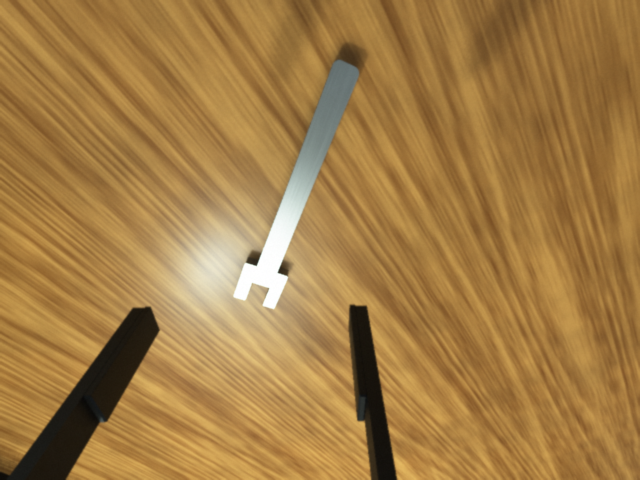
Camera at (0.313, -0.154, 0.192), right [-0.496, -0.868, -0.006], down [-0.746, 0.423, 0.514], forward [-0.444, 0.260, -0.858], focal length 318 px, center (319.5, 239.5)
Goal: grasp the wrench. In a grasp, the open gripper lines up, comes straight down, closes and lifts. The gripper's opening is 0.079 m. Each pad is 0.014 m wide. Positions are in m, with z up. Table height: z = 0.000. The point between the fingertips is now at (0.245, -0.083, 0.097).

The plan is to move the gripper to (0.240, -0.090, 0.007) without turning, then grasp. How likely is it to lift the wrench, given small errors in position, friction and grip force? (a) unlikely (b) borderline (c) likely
b

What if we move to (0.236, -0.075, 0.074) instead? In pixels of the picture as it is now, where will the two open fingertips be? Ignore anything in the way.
(180, 302) and (341, 301)

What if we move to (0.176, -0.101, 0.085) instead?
(288, 374) and (440, 373)

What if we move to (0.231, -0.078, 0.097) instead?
(172, 343) and (355, 341)

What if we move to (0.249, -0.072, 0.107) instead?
(117, 340) and (321, 339)
